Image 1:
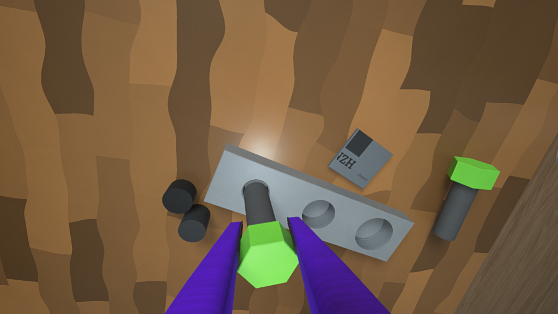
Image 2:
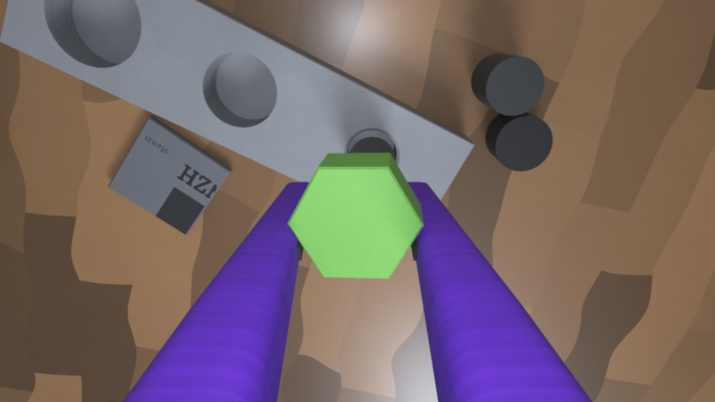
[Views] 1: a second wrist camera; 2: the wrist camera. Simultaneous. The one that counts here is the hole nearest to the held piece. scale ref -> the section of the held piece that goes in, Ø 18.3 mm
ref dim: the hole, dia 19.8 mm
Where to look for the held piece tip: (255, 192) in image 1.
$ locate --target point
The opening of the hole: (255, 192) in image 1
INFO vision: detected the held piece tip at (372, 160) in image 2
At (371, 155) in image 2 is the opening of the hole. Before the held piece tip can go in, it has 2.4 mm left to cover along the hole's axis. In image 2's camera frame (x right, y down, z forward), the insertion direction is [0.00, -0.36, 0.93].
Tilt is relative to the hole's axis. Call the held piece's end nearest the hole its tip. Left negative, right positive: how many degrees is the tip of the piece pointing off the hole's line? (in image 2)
5°
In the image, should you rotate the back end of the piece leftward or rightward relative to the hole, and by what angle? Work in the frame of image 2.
Rightward, 5°
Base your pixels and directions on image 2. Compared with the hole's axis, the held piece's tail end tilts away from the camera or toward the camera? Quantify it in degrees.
Toward, 4 degrees
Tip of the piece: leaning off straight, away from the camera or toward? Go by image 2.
Away
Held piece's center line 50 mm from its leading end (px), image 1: (264, 237)
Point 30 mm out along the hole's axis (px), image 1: (256, 214)
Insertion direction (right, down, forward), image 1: [-0.09, -0.36, 0.93]
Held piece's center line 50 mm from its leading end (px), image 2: (361, 199)
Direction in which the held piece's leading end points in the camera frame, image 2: [0.09, -0.31, 0.95]
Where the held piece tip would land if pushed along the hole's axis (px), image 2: (371, 158)
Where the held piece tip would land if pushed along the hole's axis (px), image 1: (255, 191)
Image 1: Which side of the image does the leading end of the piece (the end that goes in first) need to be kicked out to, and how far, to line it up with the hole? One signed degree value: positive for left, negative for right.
-5°
